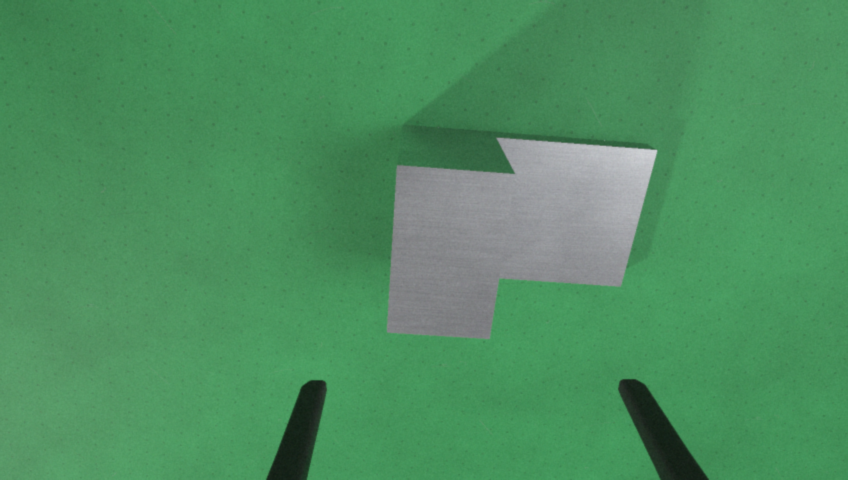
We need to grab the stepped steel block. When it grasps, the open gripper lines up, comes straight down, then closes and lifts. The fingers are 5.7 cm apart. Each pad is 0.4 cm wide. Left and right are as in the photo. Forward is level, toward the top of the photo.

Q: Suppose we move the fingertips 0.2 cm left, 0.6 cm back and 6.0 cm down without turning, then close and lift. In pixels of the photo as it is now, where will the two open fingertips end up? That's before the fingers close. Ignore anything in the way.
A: (353, 269) and (543, 269)

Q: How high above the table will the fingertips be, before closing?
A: 6.4 cm

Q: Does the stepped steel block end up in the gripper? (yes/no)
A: no
